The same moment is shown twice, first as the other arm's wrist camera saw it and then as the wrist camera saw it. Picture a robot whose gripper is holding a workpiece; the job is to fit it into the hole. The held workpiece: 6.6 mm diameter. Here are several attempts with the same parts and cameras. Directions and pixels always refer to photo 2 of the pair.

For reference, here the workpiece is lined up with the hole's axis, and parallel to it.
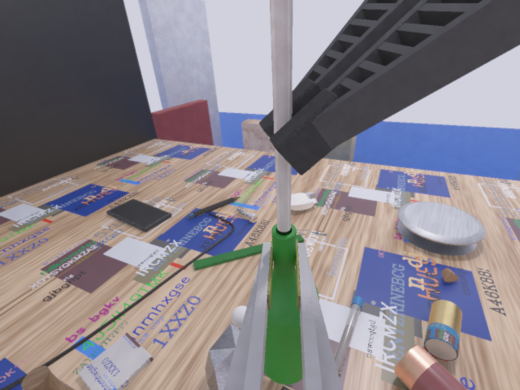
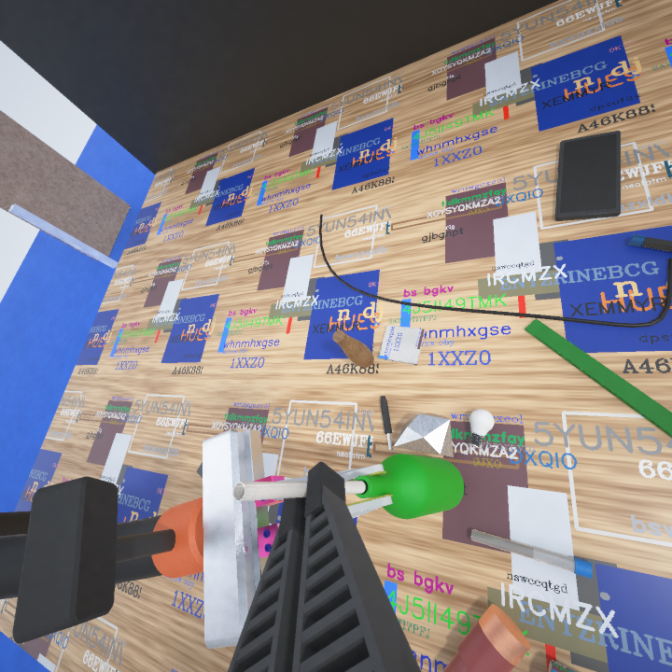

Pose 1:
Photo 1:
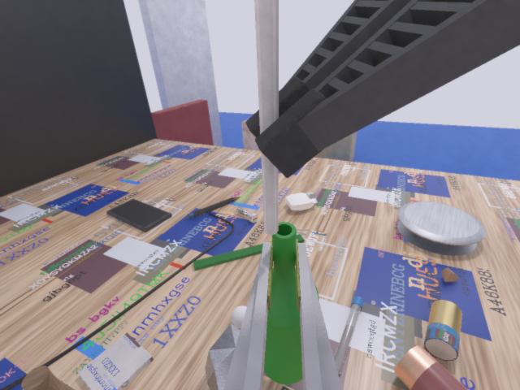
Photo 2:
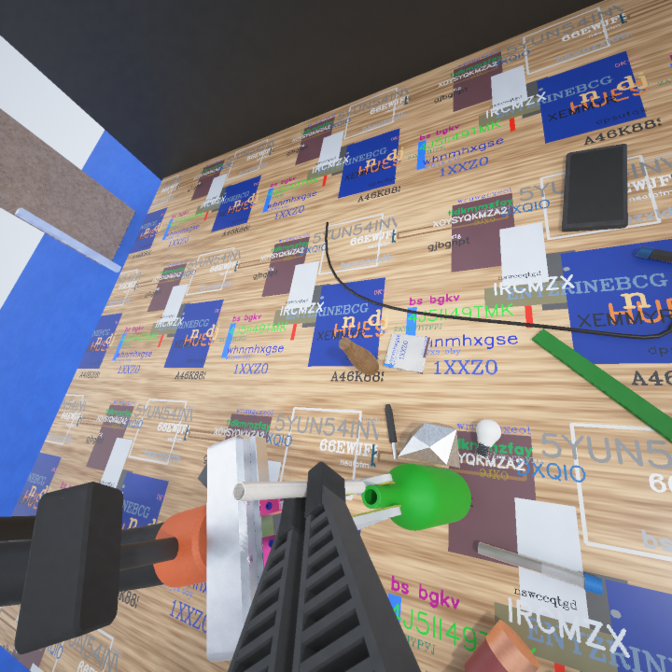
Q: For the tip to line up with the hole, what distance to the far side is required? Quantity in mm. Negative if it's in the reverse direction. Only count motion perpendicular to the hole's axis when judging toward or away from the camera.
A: -4.6
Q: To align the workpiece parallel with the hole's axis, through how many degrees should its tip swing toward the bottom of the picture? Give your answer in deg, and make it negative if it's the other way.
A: 1
